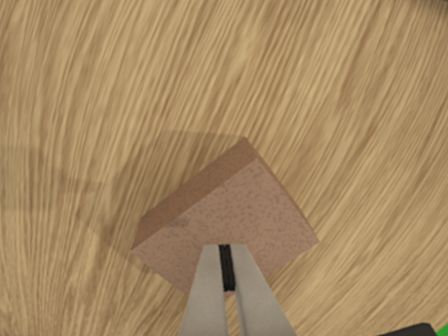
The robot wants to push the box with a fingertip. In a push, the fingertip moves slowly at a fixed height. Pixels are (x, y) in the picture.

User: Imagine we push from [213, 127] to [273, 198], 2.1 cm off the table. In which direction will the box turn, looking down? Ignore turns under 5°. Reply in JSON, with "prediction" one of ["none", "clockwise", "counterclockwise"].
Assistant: {"prediction": "clockwise"}
